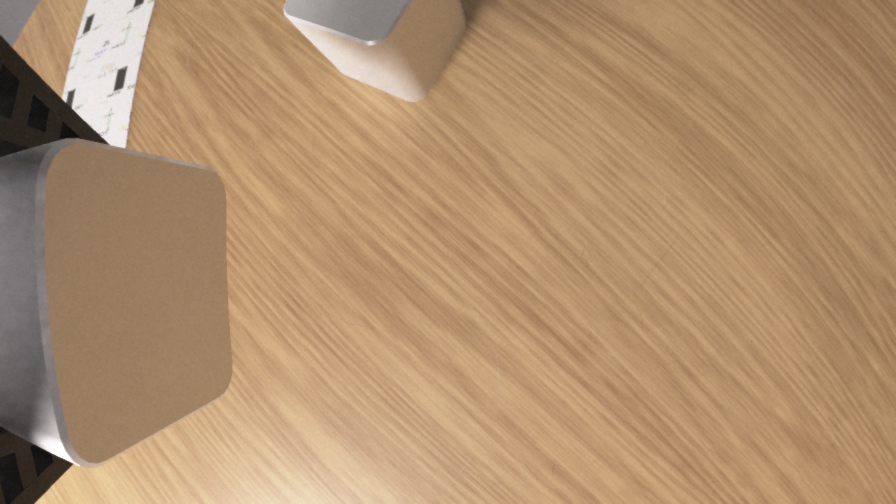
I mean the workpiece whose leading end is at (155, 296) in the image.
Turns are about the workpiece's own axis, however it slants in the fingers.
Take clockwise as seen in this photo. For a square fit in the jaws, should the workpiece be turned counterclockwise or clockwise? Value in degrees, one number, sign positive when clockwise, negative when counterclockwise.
5

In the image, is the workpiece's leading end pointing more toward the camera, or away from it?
Toward
